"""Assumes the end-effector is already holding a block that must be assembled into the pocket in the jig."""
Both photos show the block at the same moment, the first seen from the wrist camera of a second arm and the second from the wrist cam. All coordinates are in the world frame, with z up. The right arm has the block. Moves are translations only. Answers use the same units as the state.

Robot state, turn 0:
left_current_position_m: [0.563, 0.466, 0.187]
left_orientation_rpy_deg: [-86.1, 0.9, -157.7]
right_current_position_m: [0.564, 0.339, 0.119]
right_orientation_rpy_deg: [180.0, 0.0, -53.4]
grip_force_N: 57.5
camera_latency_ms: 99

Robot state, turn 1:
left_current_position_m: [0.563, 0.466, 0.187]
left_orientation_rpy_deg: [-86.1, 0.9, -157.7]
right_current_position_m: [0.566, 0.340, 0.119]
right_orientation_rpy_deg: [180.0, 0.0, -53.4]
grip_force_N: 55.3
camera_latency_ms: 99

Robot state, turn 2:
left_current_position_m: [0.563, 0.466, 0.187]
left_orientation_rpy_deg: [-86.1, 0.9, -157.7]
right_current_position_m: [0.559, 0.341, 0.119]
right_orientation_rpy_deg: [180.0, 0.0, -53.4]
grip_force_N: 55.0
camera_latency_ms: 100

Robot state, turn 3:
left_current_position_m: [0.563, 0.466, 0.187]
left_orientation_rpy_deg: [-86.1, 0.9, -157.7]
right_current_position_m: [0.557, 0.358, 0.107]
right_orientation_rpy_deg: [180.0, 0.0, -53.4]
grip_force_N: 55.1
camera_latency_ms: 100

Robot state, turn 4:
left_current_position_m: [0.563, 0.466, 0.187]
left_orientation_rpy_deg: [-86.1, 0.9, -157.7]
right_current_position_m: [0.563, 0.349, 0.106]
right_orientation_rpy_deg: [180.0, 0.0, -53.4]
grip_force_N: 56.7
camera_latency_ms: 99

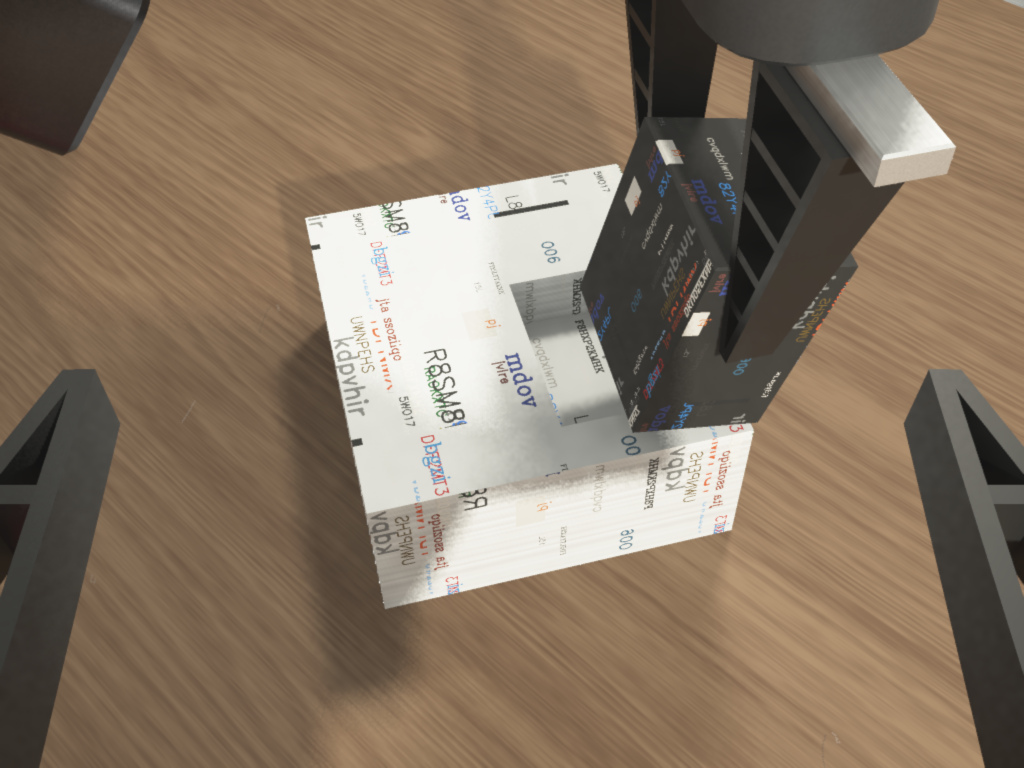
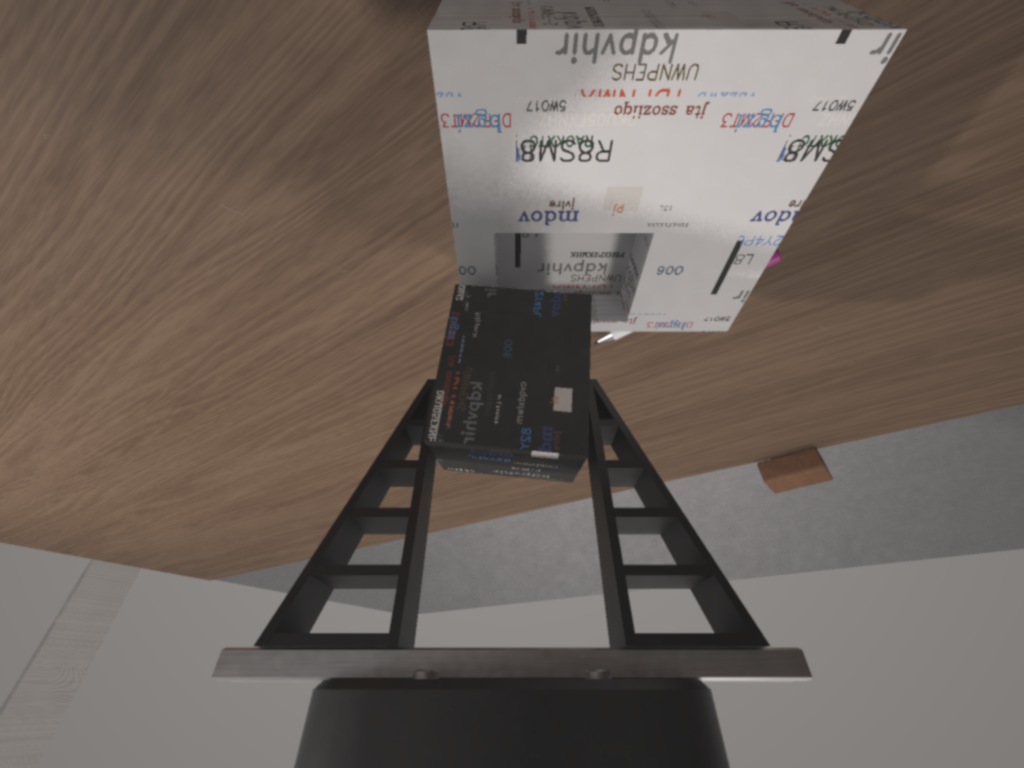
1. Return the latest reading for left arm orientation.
[-86.1, 0.9, -157.7]
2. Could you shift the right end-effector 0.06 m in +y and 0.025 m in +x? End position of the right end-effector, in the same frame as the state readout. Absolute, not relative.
[0.588, 0.409, 0.106]
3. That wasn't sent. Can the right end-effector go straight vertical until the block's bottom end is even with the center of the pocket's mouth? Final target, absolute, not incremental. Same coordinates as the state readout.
[0.563, 0.349, 0.098]
